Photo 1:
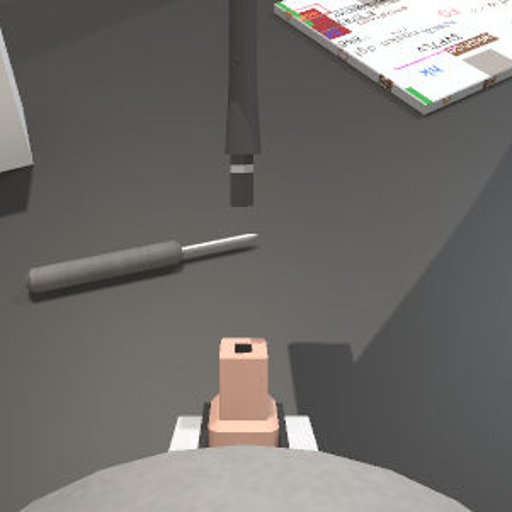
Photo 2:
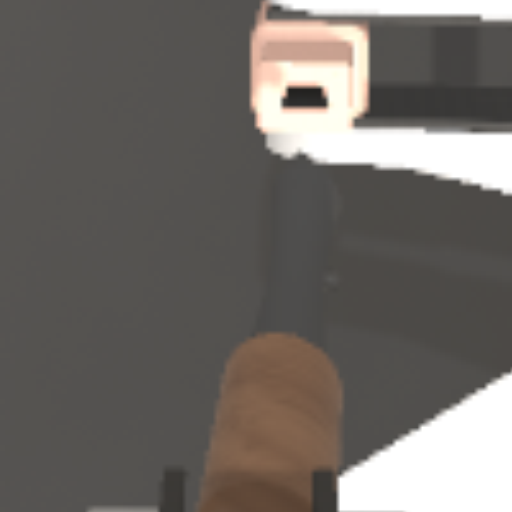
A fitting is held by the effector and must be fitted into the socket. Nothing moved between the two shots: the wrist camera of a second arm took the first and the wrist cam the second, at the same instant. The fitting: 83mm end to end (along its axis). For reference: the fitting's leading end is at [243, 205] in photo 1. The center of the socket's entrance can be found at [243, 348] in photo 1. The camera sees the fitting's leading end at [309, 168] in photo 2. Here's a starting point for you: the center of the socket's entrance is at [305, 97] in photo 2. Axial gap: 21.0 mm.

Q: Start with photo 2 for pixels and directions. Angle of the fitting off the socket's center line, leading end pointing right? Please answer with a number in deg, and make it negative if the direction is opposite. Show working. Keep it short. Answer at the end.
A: Leading end at [309, 168]
50 mm back along its center line: [275, 449]
If it were straight, that would be at [273, 447]
The difference has a component of 2.2 px right
At about 17.13 px/mm, that's 2.2 / 17.13 = 0.1 mm
Its rear end leans asin(0.1 / 50) = 0° that way
Final answer: 0
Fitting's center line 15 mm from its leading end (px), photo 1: [242, 103]
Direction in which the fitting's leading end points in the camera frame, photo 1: [0.00, 1.00, -0.03]
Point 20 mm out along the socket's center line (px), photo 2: [294, 164]
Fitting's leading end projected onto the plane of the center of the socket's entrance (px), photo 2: [318, 98]
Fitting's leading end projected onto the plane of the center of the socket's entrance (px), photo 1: [243, 351]
